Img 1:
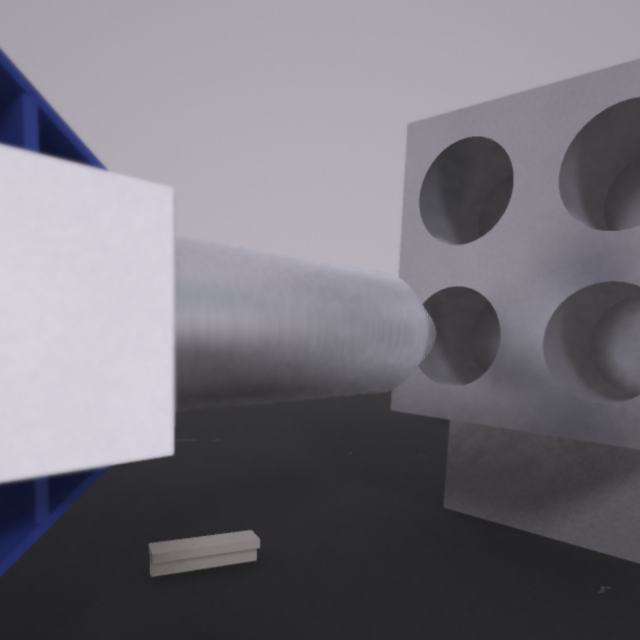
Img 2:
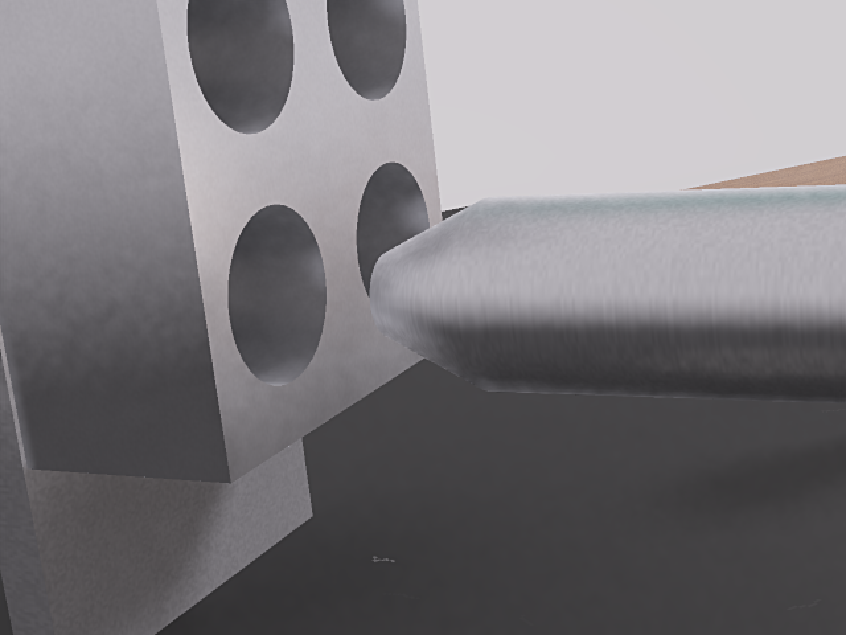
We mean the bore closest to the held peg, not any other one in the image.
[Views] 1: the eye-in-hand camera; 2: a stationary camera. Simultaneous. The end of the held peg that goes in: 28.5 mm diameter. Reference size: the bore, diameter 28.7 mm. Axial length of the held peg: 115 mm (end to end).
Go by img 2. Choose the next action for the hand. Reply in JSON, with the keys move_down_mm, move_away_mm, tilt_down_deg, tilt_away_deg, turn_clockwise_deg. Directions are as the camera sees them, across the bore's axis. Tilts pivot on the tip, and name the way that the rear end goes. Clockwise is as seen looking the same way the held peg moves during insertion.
{"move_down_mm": 0.1, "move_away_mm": 0.1, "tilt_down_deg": 0, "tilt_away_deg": 0, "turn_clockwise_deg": 0}
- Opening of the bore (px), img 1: (452, 336)
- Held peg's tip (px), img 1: (414, 335)
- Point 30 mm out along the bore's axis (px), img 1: (391, 334)
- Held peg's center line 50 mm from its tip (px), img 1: (270, 329)
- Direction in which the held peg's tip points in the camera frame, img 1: [0.69, -0.07, 0.72]
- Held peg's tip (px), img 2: (390, 294)
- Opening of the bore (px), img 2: (279, 295)
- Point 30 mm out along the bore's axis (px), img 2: (450, 294)
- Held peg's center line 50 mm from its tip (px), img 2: (713, 294)
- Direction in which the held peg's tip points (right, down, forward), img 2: [-0.89, -0.01, 0.46]
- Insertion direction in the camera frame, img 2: [-0.89, -0.01, 0.45]
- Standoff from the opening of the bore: 20 mm
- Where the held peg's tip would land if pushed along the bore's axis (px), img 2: (279, 294)
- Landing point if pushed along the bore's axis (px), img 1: (452, 336)
